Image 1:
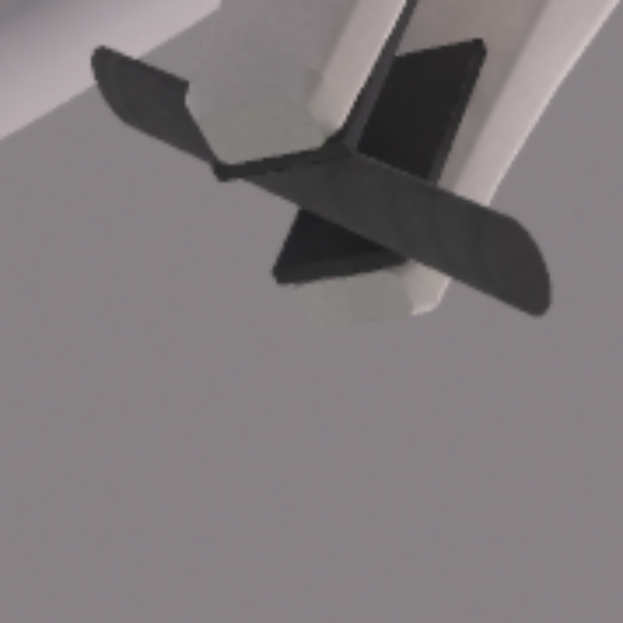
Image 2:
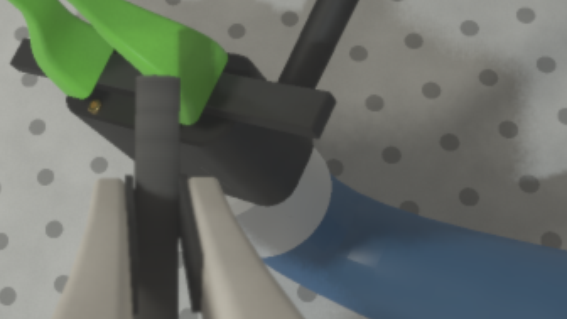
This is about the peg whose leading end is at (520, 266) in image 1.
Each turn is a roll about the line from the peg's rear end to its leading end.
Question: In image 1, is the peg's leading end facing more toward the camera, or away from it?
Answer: toward

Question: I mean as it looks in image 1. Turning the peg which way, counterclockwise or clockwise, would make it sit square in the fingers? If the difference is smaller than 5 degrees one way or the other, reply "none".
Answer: none
